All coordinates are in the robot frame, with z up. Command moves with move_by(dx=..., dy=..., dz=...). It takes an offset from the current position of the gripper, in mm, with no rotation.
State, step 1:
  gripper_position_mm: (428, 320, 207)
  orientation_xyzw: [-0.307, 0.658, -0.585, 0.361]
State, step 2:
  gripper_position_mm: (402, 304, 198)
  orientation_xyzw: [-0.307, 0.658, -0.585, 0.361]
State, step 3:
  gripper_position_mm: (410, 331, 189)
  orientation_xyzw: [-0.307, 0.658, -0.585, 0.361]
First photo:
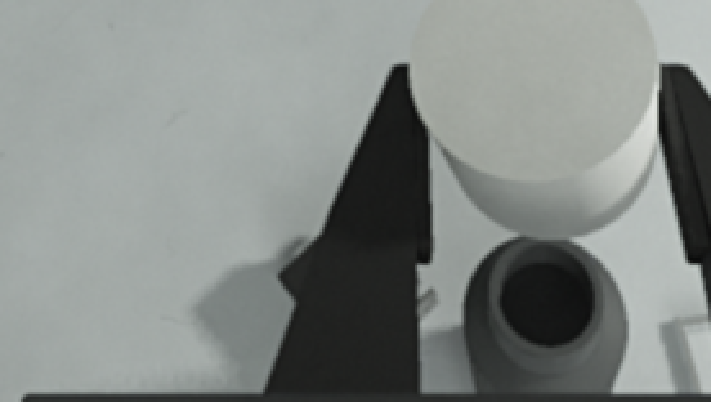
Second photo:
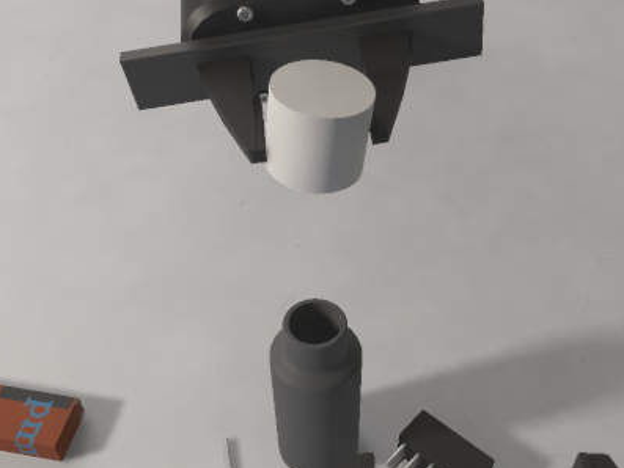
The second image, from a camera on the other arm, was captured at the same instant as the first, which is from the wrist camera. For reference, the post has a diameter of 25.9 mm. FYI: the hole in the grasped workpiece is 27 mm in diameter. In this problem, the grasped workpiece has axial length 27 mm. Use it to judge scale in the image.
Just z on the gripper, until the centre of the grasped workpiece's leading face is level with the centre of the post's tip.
move_by(dx=0, dy=0, dz=-84)

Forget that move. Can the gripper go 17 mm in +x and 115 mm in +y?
move_by(dx=17, dy=115, dz=0)
